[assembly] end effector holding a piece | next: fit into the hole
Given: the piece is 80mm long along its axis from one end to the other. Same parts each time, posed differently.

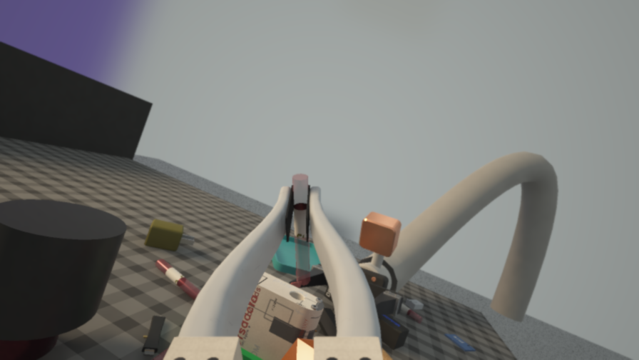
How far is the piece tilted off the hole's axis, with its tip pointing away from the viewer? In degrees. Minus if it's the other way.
26
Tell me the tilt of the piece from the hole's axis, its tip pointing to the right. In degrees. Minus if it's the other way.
17
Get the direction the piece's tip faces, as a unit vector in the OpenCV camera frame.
[0.00, 0.91, 0.42]

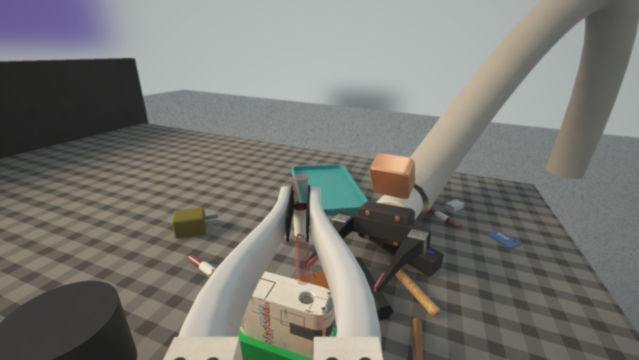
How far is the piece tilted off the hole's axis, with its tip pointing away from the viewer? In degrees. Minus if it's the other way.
0
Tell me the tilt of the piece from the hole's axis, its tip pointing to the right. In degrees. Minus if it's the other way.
2
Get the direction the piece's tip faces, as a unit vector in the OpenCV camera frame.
[0.00, 0.91, 0.42]

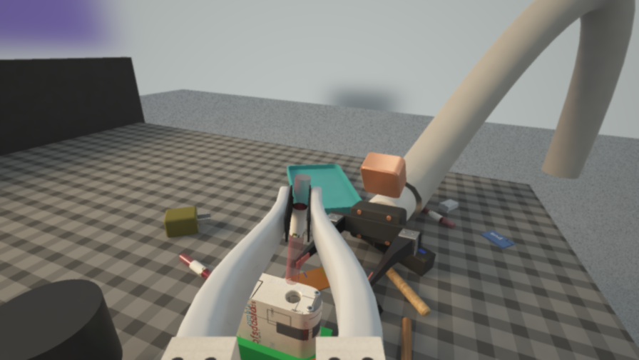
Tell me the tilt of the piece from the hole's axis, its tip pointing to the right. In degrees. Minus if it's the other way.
-5
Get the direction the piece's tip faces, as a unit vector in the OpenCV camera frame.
[-0.12, 0.90, 0.41]

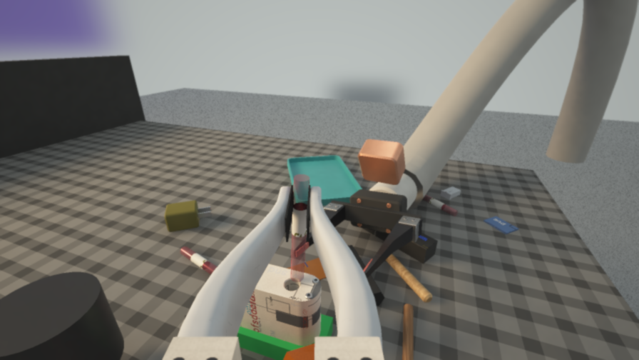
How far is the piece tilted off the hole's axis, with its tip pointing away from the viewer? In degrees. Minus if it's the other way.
2
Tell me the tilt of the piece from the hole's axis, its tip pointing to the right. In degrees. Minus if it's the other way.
-3
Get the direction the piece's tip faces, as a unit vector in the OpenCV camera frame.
[-0.07, 0.89, 0.46]

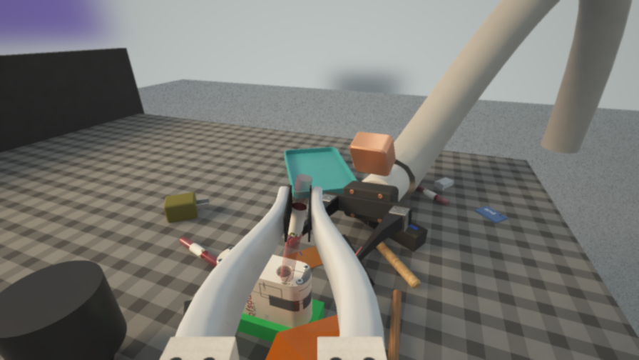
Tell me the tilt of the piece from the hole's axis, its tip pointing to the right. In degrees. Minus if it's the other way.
-11
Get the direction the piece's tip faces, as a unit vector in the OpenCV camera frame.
[-0.18, 0.88, 0.44]
